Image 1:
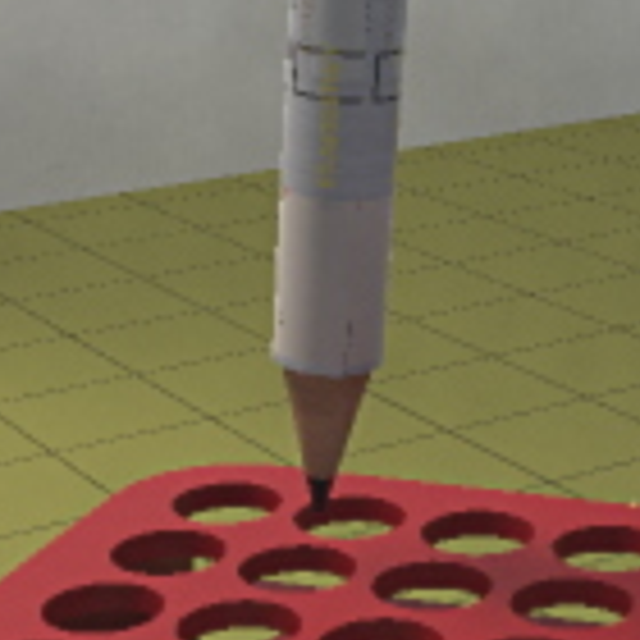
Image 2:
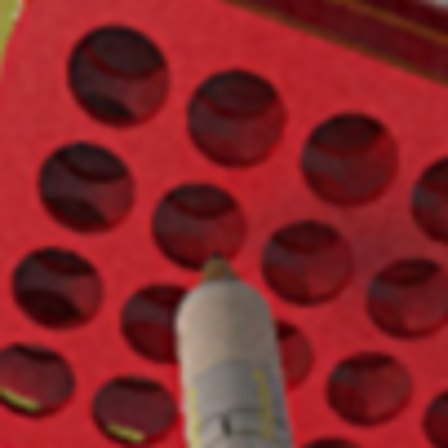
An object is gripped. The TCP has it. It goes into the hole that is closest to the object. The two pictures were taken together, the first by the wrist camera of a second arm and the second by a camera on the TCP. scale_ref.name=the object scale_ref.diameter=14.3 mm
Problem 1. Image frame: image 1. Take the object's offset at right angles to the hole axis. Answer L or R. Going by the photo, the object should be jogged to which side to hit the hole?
L

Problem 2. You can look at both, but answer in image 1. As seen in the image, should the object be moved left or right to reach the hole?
Left

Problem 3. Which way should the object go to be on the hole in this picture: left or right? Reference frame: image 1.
left

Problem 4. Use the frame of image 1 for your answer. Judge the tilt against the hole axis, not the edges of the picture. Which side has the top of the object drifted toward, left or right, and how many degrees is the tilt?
Right, 5.3°

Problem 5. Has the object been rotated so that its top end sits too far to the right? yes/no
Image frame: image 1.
yes

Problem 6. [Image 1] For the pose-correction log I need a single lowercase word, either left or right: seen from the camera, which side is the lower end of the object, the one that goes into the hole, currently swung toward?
left
